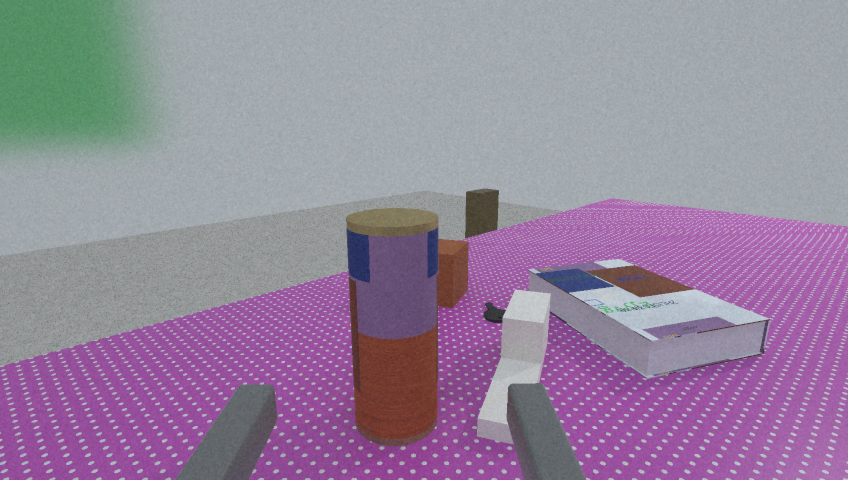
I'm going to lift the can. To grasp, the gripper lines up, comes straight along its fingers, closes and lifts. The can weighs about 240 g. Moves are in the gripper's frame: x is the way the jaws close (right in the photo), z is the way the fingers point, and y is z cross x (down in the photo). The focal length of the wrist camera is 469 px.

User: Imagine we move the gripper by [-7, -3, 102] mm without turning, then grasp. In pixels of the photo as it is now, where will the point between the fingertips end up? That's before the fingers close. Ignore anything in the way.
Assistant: [389, 282]

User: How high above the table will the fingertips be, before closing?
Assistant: 106 mm

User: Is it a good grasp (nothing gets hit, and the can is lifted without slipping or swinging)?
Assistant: No
